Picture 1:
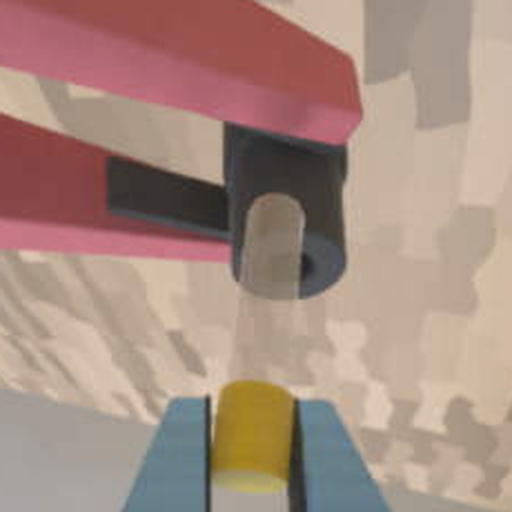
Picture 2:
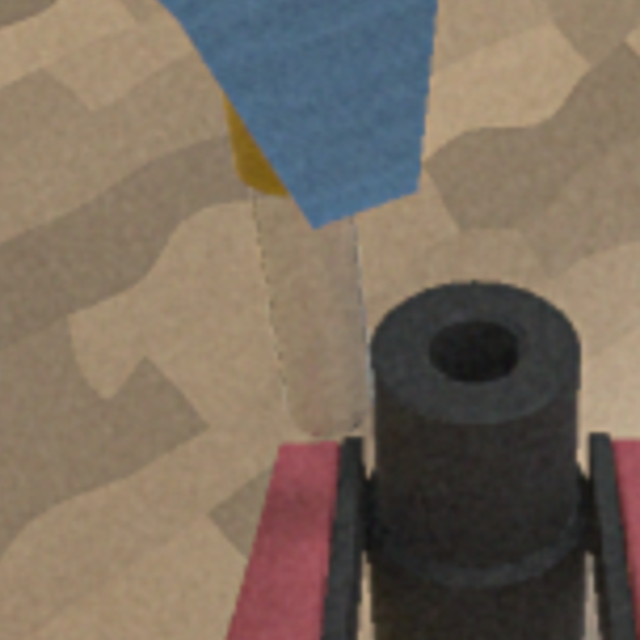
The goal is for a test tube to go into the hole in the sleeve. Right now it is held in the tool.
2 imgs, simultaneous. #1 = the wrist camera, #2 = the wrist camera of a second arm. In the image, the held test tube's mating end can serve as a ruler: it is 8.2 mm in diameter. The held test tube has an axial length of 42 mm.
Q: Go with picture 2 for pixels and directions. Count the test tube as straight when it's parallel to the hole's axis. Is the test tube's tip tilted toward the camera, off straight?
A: No.
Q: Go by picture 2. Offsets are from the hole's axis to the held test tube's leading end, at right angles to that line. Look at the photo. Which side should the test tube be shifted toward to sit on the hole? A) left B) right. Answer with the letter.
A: B
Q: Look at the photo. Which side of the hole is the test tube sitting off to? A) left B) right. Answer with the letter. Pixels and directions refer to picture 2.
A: A
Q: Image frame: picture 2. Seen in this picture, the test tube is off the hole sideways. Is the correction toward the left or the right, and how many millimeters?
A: Toward the right, 13.9 mm
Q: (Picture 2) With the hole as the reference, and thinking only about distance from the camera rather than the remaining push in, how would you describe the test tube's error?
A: Closer to the camera than the target
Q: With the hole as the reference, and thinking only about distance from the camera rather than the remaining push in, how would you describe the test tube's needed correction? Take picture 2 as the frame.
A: Further from the camera
